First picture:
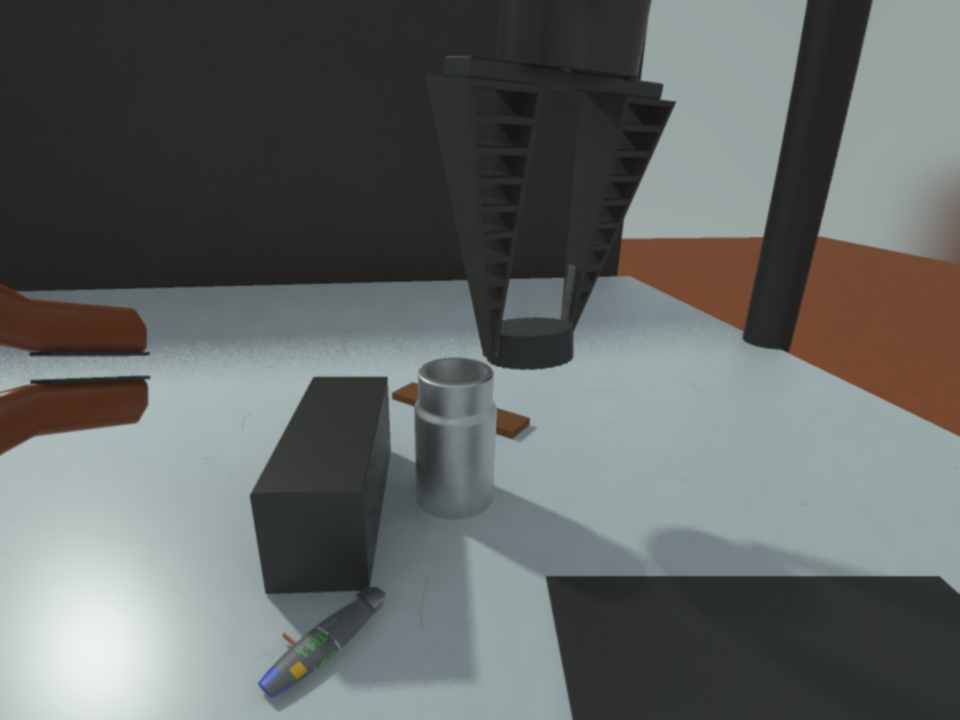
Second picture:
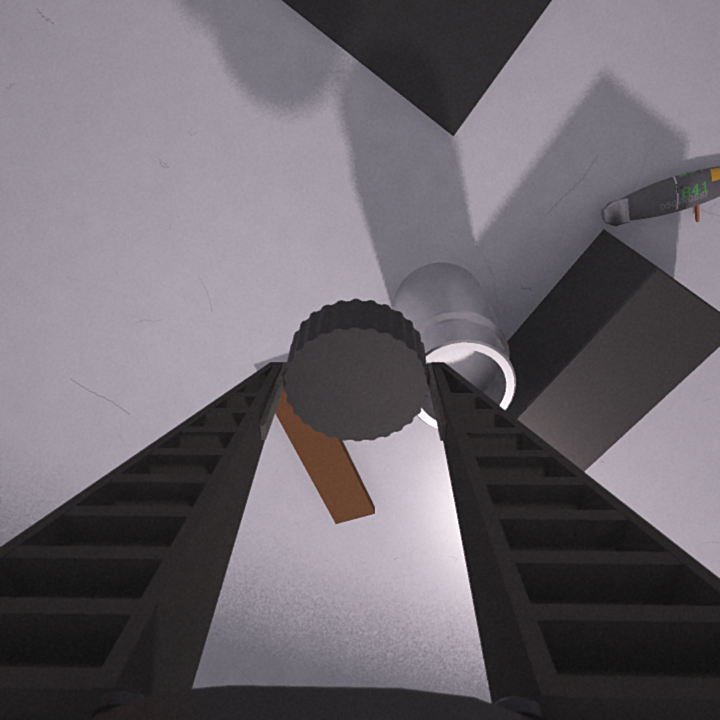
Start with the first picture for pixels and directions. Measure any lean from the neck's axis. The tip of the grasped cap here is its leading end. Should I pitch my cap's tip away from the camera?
Yes.
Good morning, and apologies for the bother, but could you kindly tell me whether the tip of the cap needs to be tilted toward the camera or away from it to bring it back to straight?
Away
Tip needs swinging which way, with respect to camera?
Away from the camera.
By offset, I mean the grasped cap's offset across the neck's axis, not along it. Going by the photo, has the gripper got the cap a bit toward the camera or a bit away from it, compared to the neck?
A bit away from the camera, 10 mm.
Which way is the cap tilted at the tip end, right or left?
Right
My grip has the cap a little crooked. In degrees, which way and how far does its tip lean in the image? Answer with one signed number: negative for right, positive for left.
-5°
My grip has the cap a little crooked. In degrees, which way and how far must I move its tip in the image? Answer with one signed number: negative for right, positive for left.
5°
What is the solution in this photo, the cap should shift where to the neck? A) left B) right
A
